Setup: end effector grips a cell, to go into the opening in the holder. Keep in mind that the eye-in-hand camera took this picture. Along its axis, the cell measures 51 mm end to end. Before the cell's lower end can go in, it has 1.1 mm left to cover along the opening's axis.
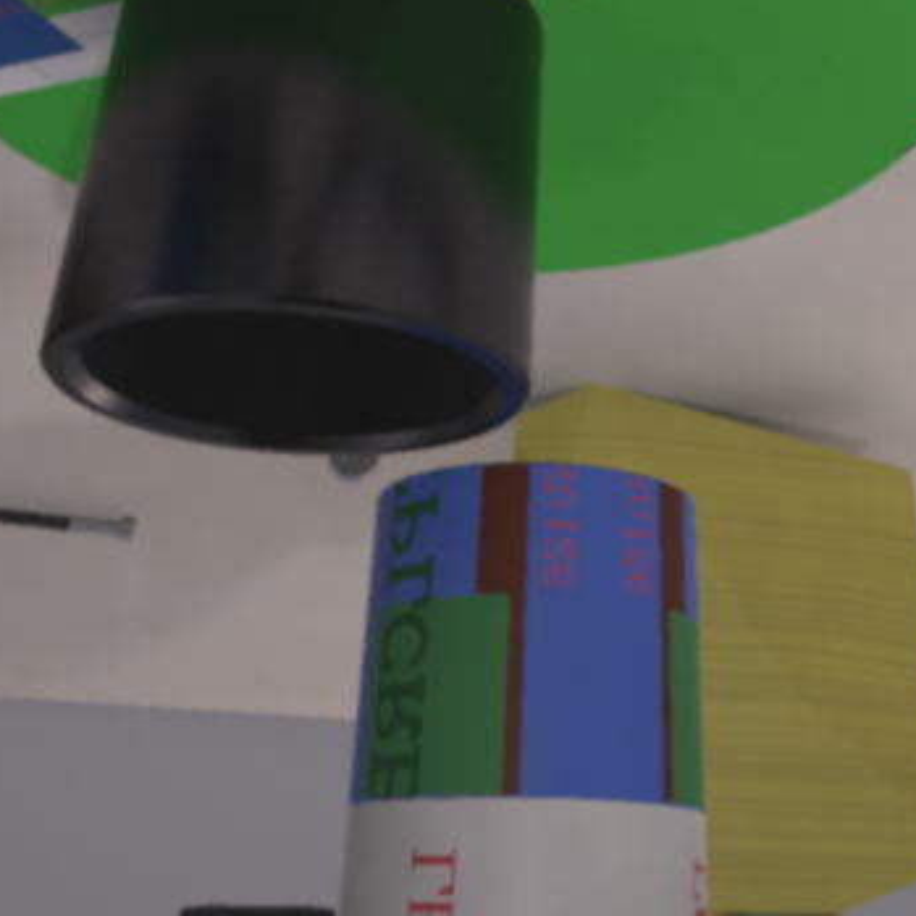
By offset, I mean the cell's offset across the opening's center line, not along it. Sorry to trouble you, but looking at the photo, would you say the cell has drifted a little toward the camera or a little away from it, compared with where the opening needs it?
away

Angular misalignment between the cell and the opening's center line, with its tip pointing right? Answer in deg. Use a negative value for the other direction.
0

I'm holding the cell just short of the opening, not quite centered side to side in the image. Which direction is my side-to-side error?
Rightward.

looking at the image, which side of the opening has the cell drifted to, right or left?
right
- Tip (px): [536, 502]
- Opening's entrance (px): [289, 389]
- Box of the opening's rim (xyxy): [77, 315, 493, 447]
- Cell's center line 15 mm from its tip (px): [530, 707]
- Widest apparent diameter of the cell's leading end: 316 px
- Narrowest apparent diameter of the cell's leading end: 81 px
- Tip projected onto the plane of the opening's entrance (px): [537, 488]
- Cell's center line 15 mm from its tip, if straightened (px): [530, 707]
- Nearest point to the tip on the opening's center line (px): [287, 406]
